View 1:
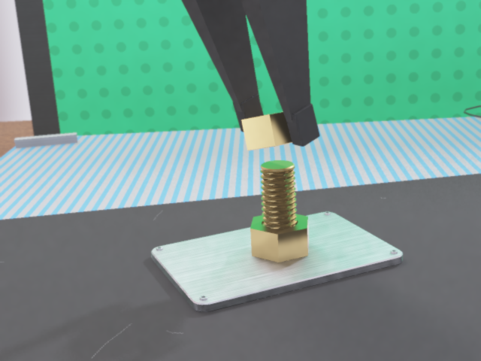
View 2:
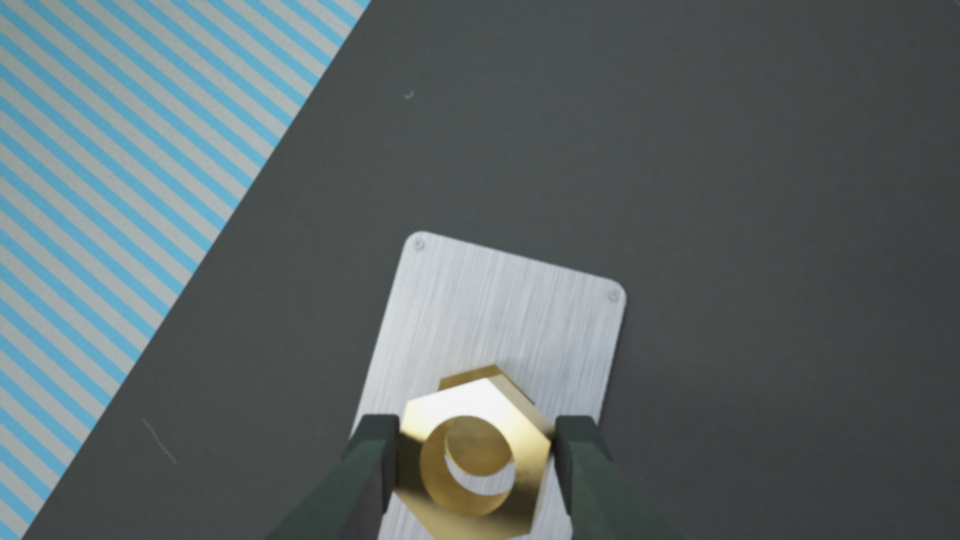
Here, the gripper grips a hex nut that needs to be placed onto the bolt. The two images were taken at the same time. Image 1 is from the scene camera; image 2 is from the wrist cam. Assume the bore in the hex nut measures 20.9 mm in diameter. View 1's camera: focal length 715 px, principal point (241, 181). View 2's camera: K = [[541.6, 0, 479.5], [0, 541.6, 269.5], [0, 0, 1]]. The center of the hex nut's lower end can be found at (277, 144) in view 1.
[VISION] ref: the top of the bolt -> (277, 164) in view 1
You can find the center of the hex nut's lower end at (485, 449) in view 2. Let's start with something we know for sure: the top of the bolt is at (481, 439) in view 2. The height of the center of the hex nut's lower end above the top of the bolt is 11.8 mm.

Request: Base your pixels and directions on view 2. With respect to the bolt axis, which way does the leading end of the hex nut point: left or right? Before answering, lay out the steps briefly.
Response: Leading end at (485, 449)
10 mm back along its center line: (475, 458)
If it were straight, that would be at (486, 459)
The difference has a component of 11.2 px left
At about 4.47 px/mm, that's 11.2 / 4.47 = 2.5 mm
Its rear end leans asin(2.5 / 10) = 14° that way, so its leading end points right
Answer: Right

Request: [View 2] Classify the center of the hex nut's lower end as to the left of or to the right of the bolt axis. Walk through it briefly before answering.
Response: Leading end at (485, 449), bolt at (481, 439)
Gap along the axis ≈ 11.8 mm
Pushed straight on, it lands at (484, 440)
Its miss has a component of 3.8 px right
Scale that way ≈ 3.8 px/mm
Offset = 3.8 / 3.8 = 1.0 mm
Answer: Right

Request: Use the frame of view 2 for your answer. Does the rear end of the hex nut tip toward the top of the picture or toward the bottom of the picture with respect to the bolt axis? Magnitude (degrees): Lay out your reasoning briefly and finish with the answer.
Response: Leading end at (485, 449)
10 mm back along its center line: (475, 458)
If it were straight, that would be at (486, 459)
The difference has a component of 0.9 px toward the top of the picture
At about 4.62 px/mm, that's 0.9 / 4.62 = 0.2 mm
Its rear end leans asin(0.2 / 10) = 1° that way, so its leading end points toward the bottom of the picture
Answer: 1° up

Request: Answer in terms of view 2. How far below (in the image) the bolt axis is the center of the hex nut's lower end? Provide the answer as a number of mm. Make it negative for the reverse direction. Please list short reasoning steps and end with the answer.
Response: Leading end at (485, 449), bolt at (481, 439)
Gap along the axis ≈ 11.8 mm
Pushed straight on, it lands at (484, 440)
Its miss has a component of 0.3 px toward the bottom of the picture
Scale that way ≈ 3.91 px/mm
Offset = 0.3 / 3.91 = 0.1 mm
Answer: 0.1

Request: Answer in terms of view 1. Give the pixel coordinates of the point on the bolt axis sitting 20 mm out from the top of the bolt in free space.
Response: (275, 129)

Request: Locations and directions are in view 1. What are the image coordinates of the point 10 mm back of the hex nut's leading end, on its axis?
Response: (274, 126)

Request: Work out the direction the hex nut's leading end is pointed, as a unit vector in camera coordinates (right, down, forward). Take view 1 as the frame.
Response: [0.19, 0.98, 0.09]

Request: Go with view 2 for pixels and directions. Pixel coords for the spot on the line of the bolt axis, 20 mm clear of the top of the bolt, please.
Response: (481, 457)

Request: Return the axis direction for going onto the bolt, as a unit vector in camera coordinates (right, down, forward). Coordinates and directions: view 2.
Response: [0.00, 0.12, 0.99]

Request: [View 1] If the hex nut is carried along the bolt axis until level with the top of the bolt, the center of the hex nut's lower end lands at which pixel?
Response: (278, 164)
